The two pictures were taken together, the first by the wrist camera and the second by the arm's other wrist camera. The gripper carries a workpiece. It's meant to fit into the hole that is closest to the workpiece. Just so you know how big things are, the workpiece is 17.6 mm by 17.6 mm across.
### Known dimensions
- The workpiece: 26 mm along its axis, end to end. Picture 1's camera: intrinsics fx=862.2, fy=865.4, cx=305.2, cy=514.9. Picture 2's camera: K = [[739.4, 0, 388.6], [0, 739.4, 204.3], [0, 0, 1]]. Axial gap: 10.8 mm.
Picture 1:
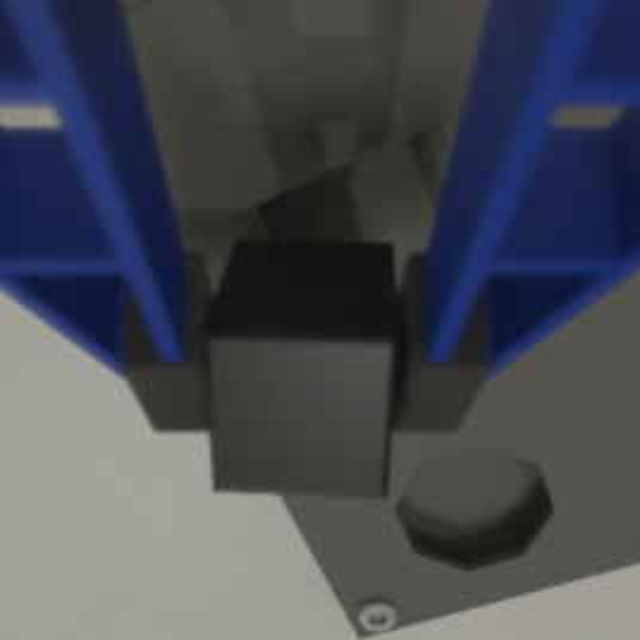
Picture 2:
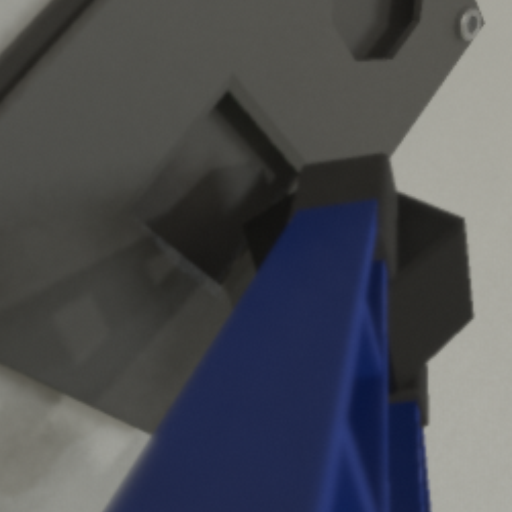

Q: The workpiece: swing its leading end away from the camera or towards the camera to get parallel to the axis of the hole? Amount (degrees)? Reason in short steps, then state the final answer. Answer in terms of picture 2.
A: If it were straight, the workpiece would be seen about 48° from end-on
It's seen about 47° from end-on
Its tail end leans 48 - 47 = 1° towards the camera, so its leading end points away from the camera
Final answer: 1° towards
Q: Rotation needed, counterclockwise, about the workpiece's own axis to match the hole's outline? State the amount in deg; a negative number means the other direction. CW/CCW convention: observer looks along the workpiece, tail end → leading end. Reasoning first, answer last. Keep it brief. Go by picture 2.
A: Across its leading end, its midline runs from (257, 269) to (337, 213)
Matched to the hole, that would run from (266, 284) to (330, 198)
So it's rolled about 24° clockwise
Final answer: 24
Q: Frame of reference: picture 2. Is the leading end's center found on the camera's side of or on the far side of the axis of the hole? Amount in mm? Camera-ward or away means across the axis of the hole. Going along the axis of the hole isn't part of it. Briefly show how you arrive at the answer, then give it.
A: Picture 2: leading end at (299, 240), hole at (227, 193)
Picture 1: leading end at (314, 313), hole at (371, 256)
Let g be the gap along the axis, d the offset away from picture 2's camera, and s the offset downward in picture 2
s ≈ 1.7 mm
In picture 2 it looks 12.5 mm out along the axis: 0.67 g + 0.75 d - 0.01 s = 12.5
In picture 1 it looks -6.7 mm across the axis (right is positive): -0.81 d - 0.58 s = -6.7
Solving: g = 10.8 mm, d = 7.1 mm
Final answer: 7.1 mm to the far side
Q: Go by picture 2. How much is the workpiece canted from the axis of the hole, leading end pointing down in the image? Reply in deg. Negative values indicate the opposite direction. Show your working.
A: Leading end at (299, 240)
20 mm back along its center line: (397, 291)
If it were straight, that would be at (399, 289)
The difference has a component of 2.5 px down in the image
At about 7.49 px/mm, that's 2.5 / 7.49 = 0.3 mm
Its tail end leans asin(0.3 / 20) = 1° that way, so its leading end points up in the image
Final answer: -1
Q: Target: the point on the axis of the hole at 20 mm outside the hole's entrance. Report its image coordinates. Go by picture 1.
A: (371, 323)
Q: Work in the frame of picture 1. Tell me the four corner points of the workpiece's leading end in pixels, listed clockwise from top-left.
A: (243, 243), (386, 246), (379, 377), (248, 373)
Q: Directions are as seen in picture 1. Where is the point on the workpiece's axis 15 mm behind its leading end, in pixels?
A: (306, 369)
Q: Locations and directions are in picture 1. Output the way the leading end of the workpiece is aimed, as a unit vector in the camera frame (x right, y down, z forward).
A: [0.06, -0.58, 0.81]
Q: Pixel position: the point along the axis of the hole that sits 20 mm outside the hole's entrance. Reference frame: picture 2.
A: (318, 236)
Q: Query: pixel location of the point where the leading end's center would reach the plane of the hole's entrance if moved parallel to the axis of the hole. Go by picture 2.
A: (253, 218)
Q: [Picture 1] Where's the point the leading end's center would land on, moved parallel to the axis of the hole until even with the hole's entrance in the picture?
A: (318, 278)
